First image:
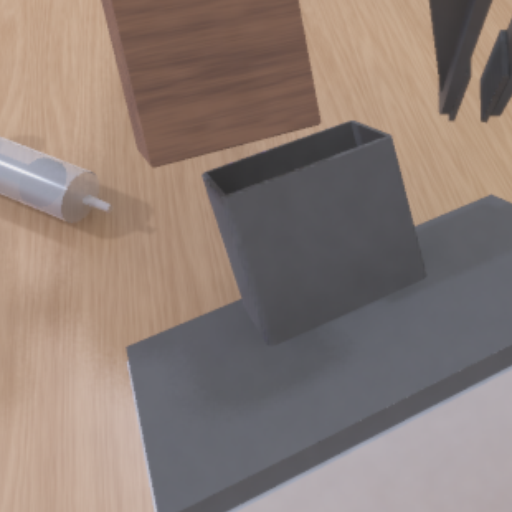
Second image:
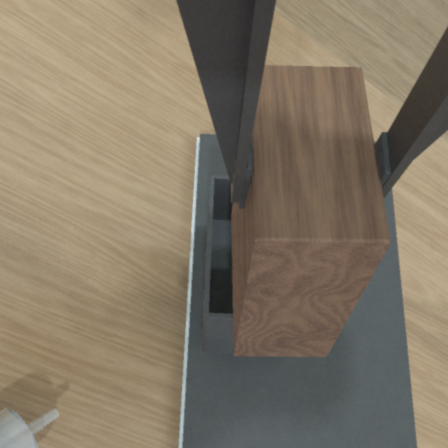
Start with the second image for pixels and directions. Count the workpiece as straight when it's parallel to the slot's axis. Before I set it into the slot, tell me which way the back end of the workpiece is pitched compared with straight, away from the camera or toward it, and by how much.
Away from the camera by 4.9°
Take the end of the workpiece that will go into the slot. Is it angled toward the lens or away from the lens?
Toward the lens
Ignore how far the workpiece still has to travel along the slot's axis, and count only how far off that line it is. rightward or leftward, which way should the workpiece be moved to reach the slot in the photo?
leftward
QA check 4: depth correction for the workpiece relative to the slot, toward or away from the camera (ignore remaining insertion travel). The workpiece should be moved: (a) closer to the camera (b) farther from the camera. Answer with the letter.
b
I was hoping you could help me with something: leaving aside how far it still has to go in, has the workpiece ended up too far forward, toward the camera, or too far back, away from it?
forward
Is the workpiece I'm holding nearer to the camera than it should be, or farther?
It's nearer than it should be.
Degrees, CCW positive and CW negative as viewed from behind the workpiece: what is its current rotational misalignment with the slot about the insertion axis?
2.1°
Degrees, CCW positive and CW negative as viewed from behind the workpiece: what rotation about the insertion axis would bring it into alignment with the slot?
-2.1°
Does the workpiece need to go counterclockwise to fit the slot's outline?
No
